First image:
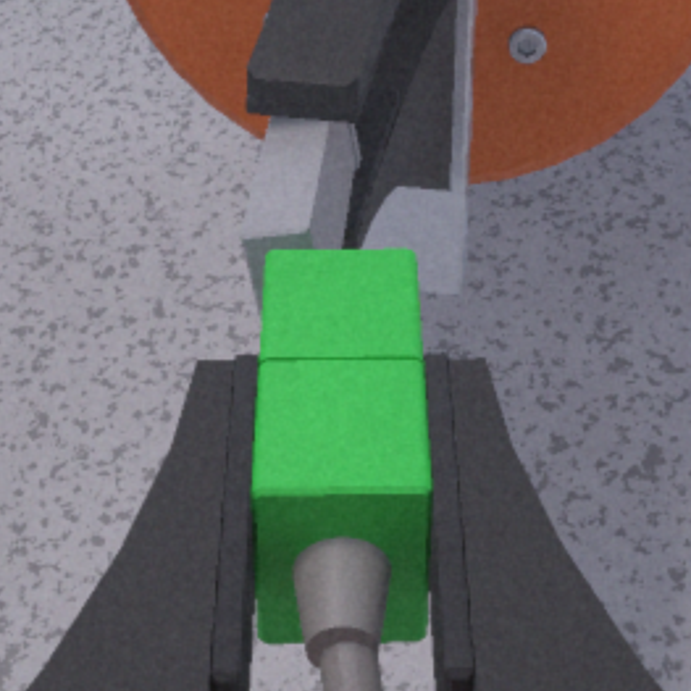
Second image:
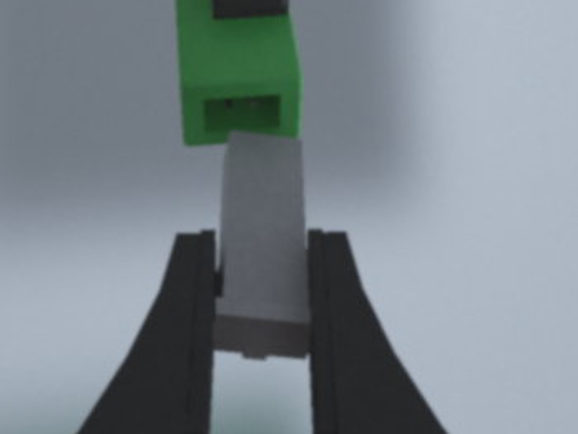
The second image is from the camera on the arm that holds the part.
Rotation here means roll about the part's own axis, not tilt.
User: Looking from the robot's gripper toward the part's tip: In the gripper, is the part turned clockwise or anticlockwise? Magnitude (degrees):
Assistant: 10 deg clockwise
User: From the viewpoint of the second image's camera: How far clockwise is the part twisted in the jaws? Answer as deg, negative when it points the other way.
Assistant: 10
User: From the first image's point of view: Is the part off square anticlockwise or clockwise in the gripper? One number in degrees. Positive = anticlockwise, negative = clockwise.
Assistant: 10
